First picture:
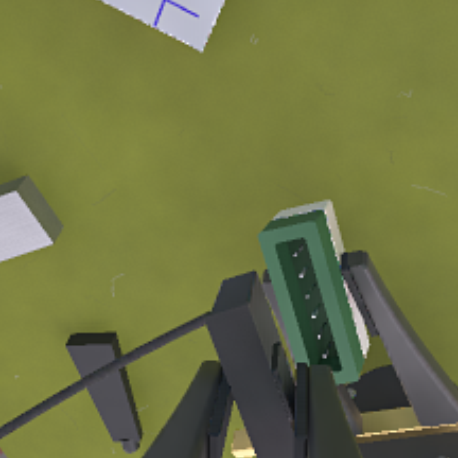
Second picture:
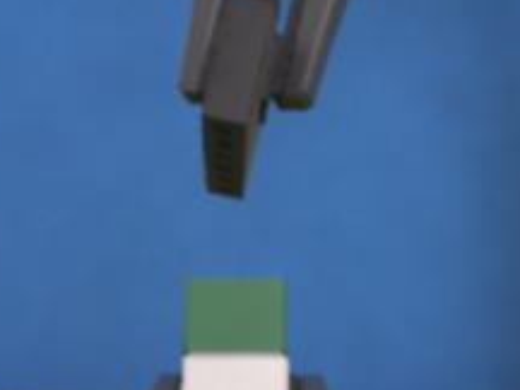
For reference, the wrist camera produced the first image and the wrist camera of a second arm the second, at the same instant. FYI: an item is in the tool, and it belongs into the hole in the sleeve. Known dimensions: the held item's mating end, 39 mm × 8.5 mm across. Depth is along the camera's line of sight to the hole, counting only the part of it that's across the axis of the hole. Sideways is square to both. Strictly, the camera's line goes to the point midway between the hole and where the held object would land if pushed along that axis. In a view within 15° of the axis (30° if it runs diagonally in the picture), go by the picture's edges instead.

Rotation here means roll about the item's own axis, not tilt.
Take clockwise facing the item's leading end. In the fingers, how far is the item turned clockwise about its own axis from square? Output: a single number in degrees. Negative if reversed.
20
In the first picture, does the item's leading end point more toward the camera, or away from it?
away
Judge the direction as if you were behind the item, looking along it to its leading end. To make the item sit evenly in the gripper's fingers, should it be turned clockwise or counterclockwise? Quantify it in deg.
20° clockwise
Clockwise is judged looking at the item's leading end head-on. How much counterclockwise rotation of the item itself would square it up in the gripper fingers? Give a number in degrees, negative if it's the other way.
20
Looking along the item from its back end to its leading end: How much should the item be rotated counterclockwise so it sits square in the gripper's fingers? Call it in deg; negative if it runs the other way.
-20
